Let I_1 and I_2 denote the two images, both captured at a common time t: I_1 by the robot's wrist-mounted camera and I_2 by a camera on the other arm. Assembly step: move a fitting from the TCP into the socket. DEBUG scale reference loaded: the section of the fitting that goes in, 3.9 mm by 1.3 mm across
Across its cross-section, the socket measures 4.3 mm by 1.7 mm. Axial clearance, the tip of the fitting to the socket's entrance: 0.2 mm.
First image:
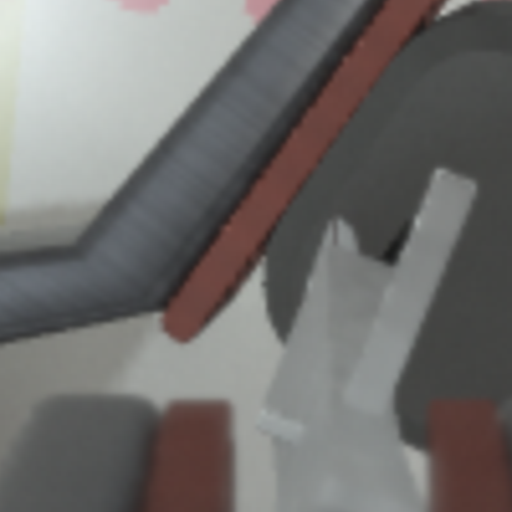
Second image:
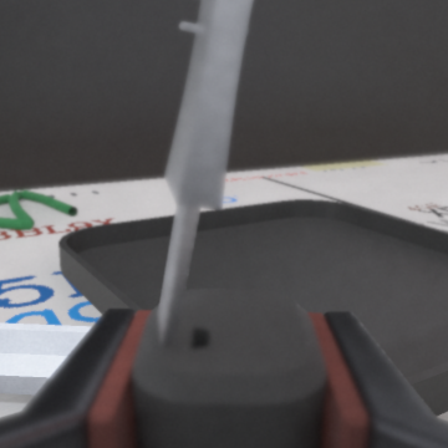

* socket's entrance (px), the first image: (400, 259)
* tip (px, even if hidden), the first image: (331, 243)
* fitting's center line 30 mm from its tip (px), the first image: (333, 470)
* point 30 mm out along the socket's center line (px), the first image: (320, 393)
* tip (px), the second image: (164, 342)
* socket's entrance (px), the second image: (200, 338)
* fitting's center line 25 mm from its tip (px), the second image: (214, 64)
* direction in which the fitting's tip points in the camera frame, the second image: [-0.19, 0.94, 0.30]
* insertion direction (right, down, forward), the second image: [-0.01, 0.96, 0.28]
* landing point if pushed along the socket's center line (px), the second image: (164, 344)
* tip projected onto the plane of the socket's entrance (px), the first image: (332, 242)
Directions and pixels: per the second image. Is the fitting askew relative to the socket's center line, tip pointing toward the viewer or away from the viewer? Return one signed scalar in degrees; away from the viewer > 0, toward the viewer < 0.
2
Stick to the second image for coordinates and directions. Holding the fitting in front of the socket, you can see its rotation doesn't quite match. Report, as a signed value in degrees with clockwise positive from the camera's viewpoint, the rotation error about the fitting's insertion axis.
-13 degrees
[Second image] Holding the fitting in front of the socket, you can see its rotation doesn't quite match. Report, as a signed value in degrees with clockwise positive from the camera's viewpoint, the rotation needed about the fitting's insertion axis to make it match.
+13 degrees
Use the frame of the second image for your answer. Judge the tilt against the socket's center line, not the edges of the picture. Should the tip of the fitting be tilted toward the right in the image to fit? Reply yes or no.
yes
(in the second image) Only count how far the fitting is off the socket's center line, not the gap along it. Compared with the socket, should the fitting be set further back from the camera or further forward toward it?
Further back
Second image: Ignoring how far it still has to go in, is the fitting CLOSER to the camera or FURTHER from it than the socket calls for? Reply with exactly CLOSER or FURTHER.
CLOSER
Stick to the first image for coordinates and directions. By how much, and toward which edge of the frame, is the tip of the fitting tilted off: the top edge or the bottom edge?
7° toward the top edge
